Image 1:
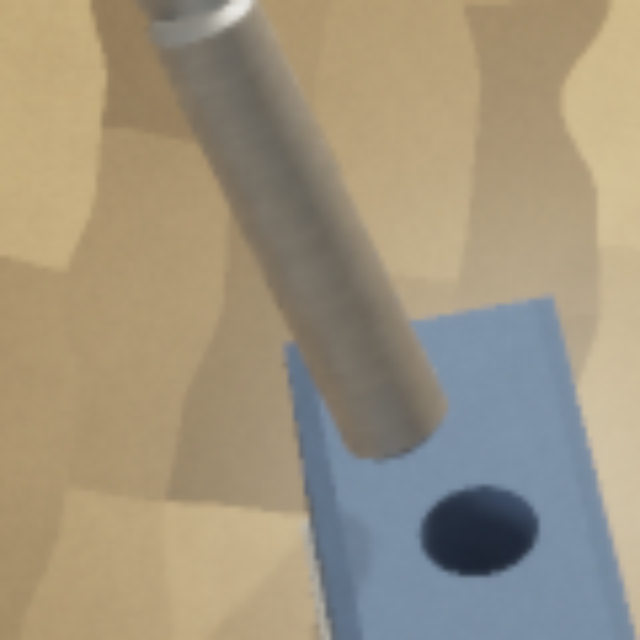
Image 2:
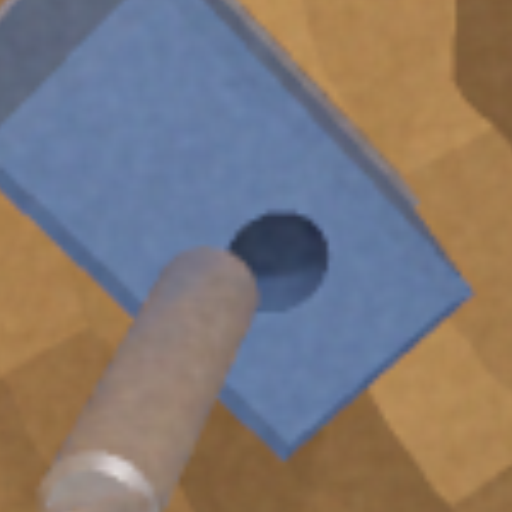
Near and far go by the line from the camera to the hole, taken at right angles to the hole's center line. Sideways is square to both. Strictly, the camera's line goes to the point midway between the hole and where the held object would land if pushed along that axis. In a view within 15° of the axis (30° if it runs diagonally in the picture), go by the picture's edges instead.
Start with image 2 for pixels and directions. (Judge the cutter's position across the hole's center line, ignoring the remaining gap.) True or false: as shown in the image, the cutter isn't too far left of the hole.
False
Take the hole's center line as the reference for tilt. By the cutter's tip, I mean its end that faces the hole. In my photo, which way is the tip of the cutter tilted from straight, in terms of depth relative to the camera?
Away from the camera
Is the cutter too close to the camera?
Yes.
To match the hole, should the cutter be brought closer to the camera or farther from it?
Farther
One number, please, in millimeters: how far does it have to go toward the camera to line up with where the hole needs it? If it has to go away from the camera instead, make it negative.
-3.9 mm
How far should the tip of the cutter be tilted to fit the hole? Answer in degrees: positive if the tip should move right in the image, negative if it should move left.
-19°
